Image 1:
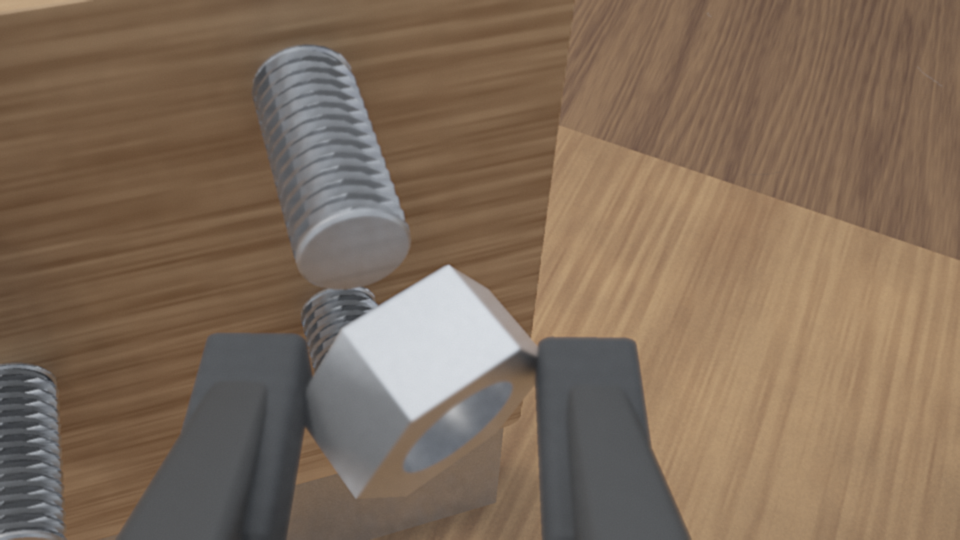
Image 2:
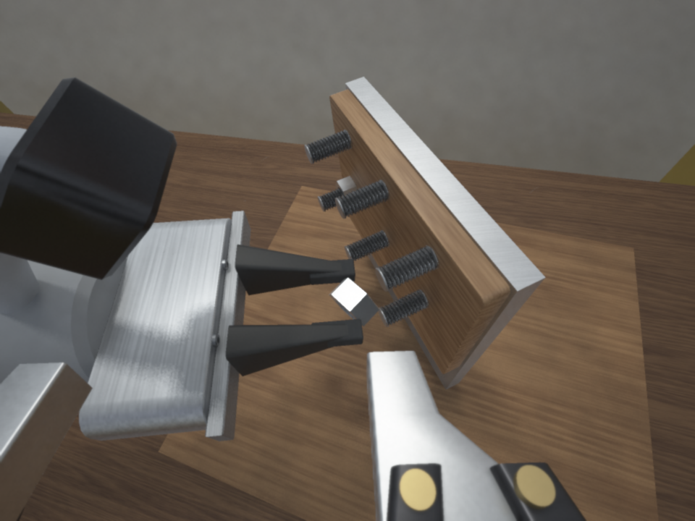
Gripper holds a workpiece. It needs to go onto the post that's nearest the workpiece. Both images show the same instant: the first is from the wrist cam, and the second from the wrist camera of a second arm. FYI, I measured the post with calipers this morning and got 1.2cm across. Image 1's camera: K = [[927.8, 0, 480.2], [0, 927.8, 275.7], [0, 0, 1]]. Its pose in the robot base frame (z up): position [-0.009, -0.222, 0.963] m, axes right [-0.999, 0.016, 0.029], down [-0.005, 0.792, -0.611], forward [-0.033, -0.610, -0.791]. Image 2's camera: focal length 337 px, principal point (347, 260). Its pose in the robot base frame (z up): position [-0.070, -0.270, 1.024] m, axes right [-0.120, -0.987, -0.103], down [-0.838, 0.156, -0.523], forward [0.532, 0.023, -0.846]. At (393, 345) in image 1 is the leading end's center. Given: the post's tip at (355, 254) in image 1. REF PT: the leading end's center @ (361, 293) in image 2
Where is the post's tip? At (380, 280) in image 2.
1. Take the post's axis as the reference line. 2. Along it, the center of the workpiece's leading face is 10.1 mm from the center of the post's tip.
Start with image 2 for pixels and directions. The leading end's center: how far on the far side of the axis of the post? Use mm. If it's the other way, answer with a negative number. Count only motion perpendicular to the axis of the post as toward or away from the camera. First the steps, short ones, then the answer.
Image 2: leading end at (361, 293), post at (380, 280)
Image 1: leading end at (393, 345), post at (355, 254)
Let g be the gap along the axis, d the offset away from image 2's camera, and s the offset downward in image 2
s ≈ 1.9 mm
In image 2 it looks 10.2 mm out along the axis: 0.98 g + 0.2 d = 10.2
In image 1 it looks 0.9 mm across the axis (right is positive): -0.53 d + 0.85 s = 0.9
Solving: g = 10.1 mm, d = 1.3 mm
Final answer: 1.3
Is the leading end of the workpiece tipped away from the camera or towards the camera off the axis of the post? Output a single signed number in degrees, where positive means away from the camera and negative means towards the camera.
2
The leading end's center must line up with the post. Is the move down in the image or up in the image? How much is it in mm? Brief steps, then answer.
Leading end at (361, 293), post at (380, 280)
Gap along the axis ≈ 10.1 mm
Pushed straight on, it lands at (381, 284)
Its miss has a component of 4.3 px down in the image
Scale that way ≈ 2.25 px/mm
Offset = 4.3 / 2.25 = 1.9 mm
Final answer: Up, 1.9 mm
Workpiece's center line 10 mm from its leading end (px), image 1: (457, 426)
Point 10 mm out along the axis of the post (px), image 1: (380, 334)
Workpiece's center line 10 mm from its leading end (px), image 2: (345, 309)
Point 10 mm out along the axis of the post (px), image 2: (360, 289)
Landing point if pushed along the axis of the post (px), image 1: (368, 264)
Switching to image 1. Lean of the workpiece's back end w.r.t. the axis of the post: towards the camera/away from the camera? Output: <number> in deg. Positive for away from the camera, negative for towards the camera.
10
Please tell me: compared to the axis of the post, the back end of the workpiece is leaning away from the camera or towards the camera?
Away
